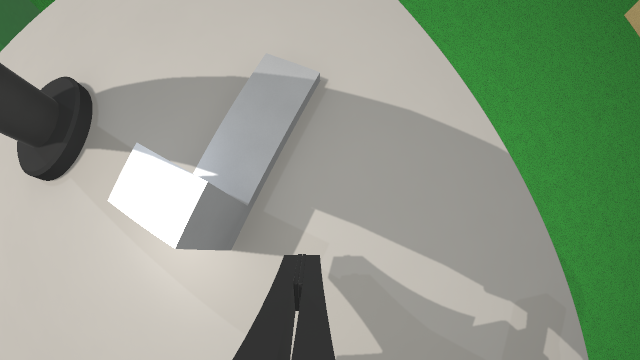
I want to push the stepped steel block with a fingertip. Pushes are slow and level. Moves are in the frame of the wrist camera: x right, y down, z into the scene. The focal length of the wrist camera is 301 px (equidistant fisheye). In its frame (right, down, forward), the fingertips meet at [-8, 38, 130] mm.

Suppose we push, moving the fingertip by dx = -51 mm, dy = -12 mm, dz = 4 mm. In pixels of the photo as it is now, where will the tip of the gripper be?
[196, 236]

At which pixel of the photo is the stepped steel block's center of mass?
[214, 174]

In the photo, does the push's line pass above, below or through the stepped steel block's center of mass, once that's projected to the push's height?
Below it

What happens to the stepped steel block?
It slides, and turns clockwise by about 15° (seen from above).

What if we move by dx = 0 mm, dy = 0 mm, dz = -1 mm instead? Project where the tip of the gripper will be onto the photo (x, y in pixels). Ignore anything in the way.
[302, 267]

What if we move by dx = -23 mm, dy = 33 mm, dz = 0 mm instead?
[255, 329]

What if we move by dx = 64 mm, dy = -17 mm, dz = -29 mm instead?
[472, 238]
